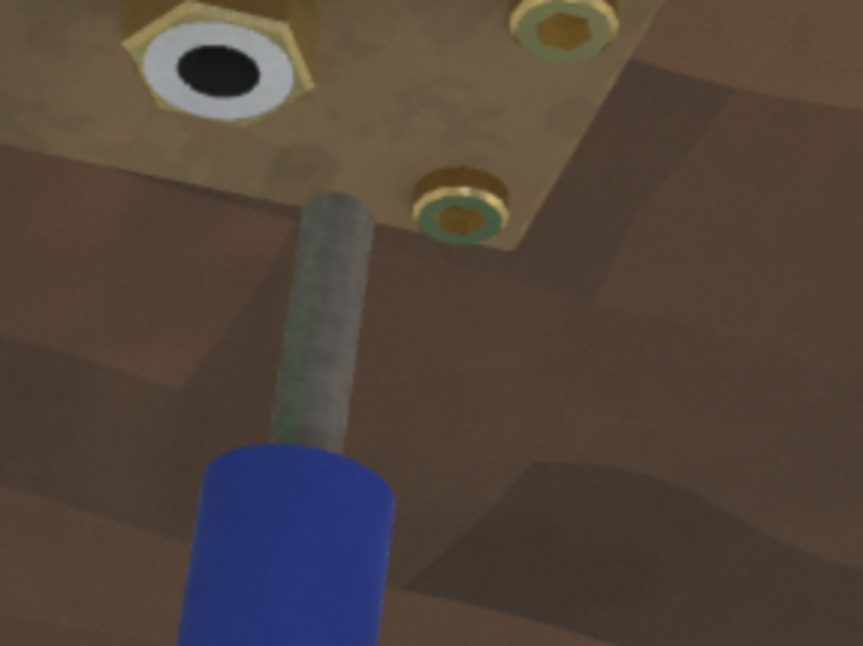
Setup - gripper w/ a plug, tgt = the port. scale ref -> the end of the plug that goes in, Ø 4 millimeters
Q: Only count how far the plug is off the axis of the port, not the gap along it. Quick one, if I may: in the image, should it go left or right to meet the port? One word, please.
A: left
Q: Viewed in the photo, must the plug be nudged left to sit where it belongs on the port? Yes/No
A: Yes
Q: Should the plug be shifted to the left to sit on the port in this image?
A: Yes
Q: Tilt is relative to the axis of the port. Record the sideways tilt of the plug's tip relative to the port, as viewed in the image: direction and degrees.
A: Right, 4°
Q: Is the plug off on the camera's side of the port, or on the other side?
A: the other side
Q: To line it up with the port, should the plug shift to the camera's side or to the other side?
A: the camera's side
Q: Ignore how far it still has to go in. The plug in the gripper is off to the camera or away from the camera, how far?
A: Away from the camera, 2.2 mm.
